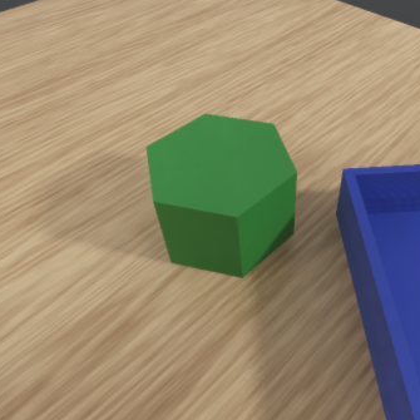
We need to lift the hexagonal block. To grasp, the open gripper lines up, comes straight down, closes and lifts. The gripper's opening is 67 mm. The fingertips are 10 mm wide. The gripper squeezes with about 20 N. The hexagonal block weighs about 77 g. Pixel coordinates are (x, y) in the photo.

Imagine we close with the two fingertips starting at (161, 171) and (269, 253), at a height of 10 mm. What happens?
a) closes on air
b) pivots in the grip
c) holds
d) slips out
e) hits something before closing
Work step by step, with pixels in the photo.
Way in: clear.
The fingers overlap it by 27 mm from their tips.
Width at the pads: 51 mm
Once gripped, the pads press on it head-on.
Weight: about 77 g
Center of mass: (223, 192), 5 mm horizontally from the middle of where it's gripped
The pads can hold that.
Answer: c
